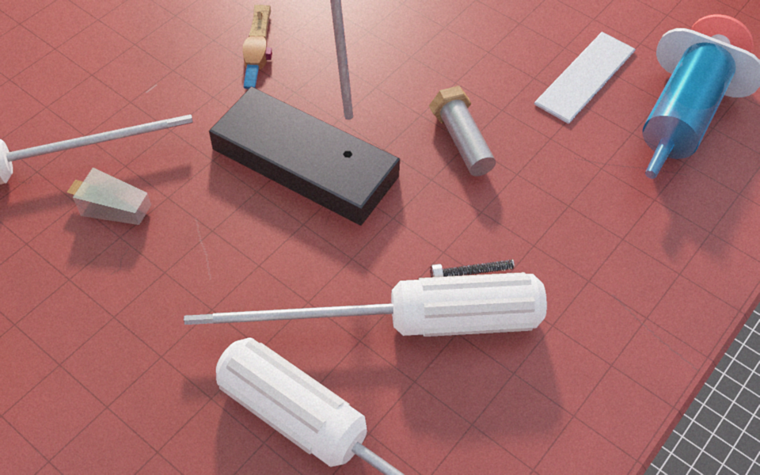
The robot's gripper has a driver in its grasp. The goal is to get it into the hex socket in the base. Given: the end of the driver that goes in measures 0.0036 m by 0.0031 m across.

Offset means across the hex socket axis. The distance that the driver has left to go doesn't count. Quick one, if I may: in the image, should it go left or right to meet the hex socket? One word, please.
left
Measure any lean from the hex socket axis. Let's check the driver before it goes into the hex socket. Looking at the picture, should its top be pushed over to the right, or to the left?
Right
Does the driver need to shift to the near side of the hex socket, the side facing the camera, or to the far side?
near
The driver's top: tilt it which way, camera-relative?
Toward the camera.
